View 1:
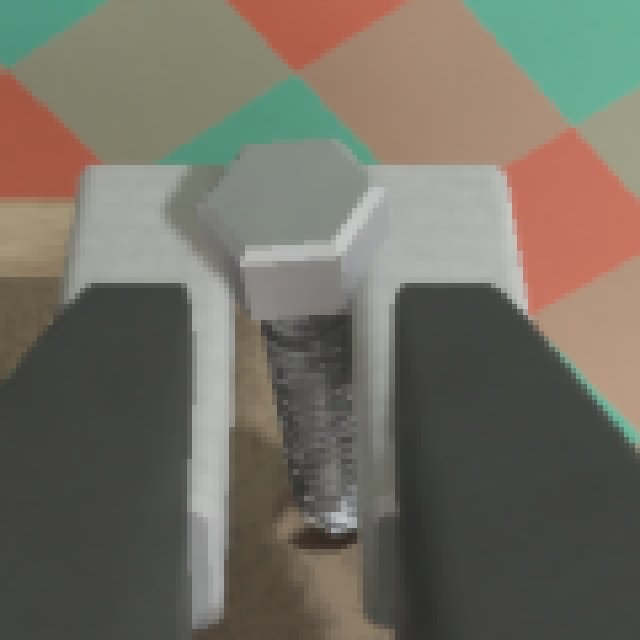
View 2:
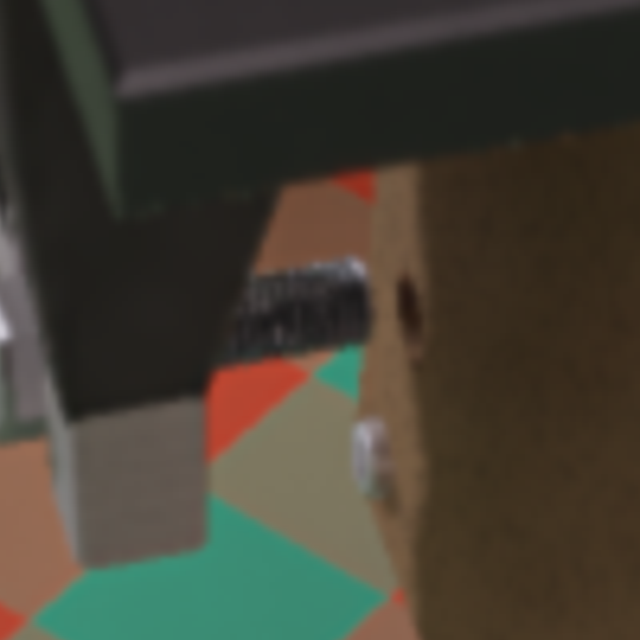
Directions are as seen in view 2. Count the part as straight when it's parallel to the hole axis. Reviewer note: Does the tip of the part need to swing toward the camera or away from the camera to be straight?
The tip needs to swing 8° toward the camera.
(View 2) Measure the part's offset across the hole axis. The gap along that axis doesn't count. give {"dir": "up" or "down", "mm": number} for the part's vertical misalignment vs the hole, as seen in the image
{"dir": "up", "mm": 1}
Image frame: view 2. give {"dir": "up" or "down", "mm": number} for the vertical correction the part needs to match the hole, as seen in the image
{"dir": "down", "mm": 1}
